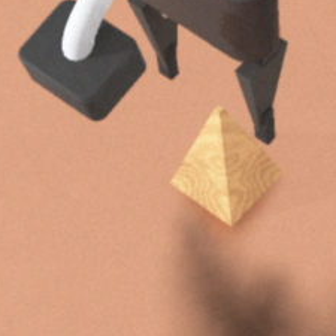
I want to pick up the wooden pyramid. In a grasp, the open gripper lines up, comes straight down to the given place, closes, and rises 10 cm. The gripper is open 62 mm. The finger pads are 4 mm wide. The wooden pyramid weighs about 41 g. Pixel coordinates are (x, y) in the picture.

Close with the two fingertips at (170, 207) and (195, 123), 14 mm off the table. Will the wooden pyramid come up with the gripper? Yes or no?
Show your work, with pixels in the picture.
Way in: clear.
The fingers overlap it by 9 mm from their tips.
They meet a corner or a slope.
That's too steep for friction to hold.
Answer: No
